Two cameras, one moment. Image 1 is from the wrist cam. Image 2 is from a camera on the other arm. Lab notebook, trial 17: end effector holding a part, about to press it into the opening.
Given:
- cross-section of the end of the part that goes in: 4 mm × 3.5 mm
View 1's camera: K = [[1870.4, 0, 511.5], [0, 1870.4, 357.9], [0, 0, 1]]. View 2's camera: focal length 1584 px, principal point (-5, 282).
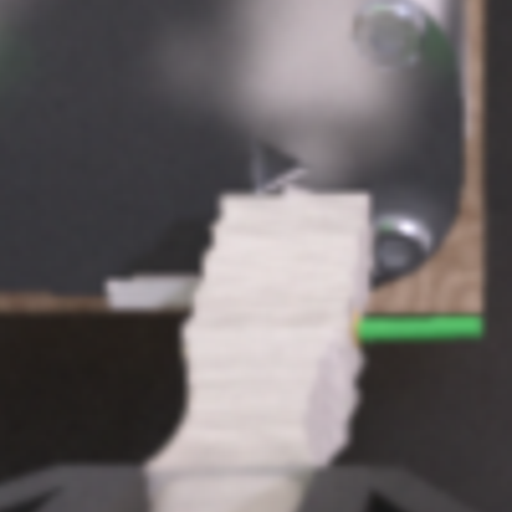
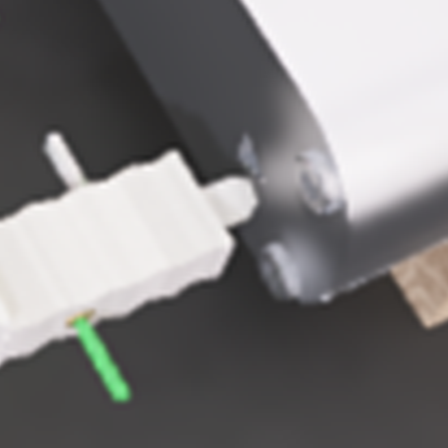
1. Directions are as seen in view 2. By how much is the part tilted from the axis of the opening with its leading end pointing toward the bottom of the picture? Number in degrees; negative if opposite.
2
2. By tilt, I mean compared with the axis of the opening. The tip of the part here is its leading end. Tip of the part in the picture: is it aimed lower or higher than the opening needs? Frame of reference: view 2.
lower
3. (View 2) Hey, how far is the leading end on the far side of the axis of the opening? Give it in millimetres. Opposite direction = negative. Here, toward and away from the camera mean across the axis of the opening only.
1
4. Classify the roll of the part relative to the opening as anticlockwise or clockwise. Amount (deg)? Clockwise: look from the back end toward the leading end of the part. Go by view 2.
Can't tell exactly from this view: probably between 5° clockwise and 23° anticlockwise. A closer look or another angle would help.
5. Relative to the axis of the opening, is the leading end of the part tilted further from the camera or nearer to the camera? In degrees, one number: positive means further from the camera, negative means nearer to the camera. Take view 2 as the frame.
7
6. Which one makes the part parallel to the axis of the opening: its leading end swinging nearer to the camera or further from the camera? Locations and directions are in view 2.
Nearer
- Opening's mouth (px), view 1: (273, 165)
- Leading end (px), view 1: (305, 198)
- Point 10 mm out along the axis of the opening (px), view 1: (259, 238)
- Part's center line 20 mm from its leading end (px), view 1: (279, 323)
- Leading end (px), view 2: (249, 192)
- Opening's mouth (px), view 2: (248, 156)
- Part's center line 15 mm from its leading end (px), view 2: (111, 247)
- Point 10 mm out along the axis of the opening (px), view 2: (154, 198)
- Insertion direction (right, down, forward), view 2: [0.90, -0.40, 0.18]
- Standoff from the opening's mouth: 1 mm
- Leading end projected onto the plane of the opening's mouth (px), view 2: (257, 189)
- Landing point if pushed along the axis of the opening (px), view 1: (306, 192)
